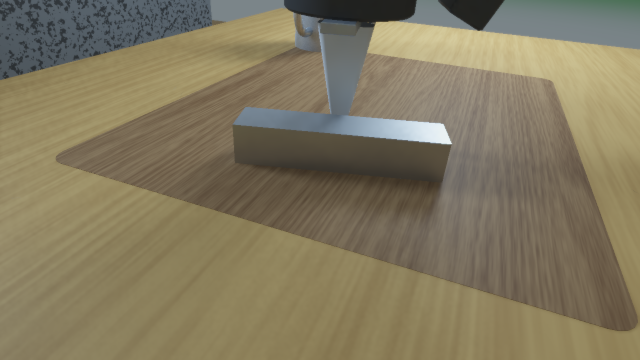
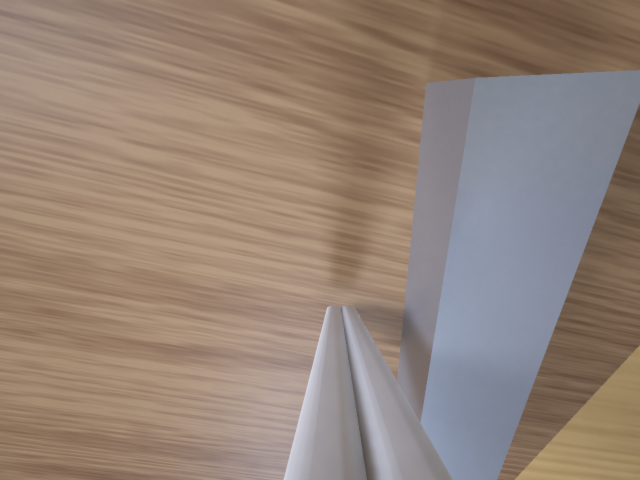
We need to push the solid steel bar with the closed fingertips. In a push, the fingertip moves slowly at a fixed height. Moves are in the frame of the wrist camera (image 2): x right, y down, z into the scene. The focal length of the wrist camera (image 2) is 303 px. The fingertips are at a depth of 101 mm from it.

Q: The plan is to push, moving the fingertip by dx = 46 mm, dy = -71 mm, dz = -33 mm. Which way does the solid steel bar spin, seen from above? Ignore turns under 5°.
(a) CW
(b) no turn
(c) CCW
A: a

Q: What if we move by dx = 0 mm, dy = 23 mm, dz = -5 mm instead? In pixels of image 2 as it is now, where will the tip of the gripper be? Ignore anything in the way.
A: (341, 391)
